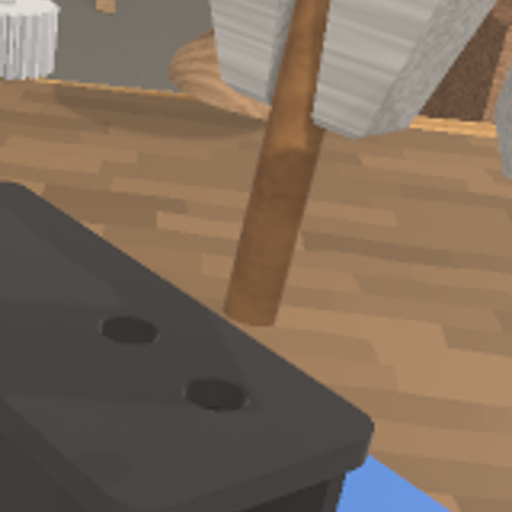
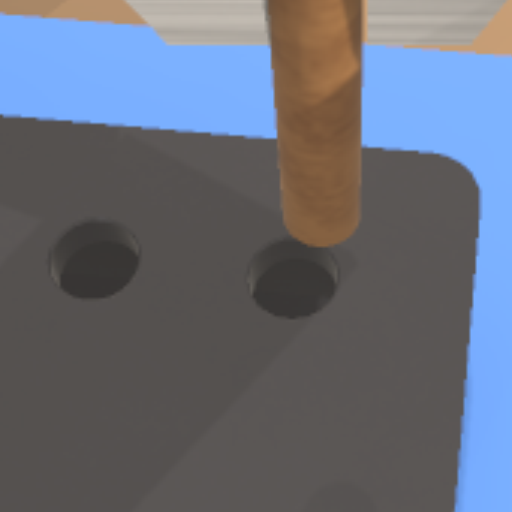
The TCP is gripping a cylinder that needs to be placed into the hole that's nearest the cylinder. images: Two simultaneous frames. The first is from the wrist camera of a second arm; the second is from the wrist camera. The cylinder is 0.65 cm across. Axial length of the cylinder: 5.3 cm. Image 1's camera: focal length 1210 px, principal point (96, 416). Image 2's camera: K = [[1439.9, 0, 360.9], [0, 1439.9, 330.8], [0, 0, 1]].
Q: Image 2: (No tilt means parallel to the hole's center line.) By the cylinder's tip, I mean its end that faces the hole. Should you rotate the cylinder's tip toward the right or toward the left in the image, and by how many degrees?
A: Toward the right, 1.5°
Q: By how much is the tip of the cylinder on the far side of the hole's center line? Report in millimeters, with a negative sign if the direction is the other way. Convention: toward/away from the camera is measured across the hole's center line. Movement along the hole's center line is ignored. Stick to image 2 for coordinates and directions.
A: -1
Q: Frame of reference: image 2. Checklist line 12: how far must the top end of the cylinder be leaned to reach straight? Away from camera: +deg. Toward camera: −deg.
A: -3.1°
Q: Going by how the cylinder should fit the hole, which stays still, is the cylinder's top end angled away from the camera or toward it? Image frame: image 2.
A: The top end is angled 3.1 degrees away from the camera.
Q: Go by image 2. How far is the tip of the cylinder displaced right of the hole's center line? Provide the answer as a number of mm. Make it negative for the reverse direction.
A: 3
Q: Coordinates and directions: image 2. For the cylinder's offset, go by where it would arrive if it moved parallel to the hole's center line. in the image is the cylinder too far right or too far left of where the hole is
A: too far right
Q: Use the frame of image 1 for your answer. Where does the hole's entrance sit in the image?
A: (216, 392)
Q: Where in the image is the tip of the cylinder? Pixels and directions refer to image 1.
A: (249, 314)
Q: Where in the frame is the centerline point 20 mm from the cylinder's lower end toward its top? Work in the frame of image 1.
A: (289, 151)
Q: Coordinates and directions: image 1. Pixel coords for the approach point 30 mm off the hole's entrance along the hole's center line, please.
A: (257, 164)
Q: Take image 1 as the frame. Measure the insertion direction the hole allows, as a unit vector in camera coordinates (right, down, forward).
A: [-0.10, 0.85, 0.52]
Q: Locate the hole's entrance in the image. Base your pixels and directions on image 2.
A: (293, 277)
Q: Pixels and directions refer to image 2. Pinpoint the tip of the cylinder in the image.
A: (321, 213)
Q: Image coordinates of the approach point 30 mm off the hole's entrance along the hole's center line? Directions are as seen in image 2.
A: (270, 95)
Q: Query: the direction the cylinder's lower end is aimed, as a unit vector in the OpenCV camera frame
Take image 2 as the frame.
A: [-0.01, 0.46, 0.89]
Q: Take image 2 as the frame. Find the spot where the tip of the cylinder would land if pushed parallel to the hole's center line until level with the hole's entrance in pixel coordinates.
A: (326, 279)
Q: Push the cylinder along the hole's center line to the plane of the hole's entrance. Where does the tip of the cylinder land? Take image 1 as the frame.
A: (232, 404)
